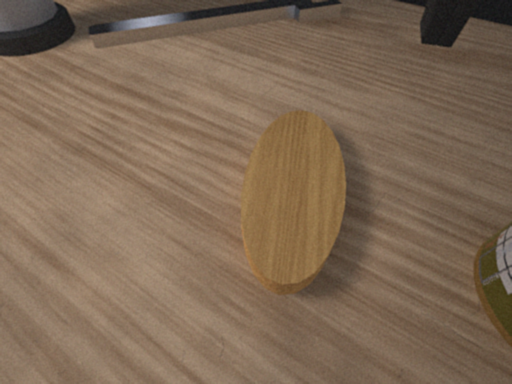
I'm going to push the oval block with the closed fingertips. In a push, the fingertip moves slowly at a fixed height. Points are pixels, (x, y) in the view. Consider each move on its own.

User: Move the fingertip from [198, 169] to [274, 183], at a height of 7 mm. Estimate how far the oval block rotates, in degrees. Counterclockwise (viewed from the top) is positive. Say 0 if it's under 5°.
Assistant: 0

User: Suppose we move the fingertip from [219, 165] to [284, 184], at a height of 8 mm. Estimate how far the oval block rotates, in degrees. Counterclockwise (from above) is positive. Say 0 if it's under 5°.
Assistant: 0

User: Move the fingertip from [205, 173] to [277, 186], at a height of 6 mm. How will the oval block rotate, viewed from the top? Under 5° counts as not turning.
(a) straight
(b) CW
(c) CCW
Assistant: a

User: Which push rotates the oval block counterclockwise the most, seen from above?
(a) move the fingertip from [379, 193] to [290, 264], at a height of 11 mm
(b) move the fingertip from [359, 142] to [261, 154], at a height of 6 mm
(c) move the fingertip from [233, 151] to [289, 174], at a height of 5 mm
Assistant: (b)

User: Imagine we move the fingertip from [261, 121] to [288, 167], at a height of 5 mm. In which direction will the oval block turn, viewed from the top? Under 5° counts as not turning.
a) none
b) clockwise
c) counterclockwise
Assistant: b

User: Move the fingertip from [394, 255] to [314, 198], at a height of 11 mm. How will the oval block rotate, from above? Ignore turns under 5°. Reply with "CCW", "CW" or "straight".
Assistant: straight
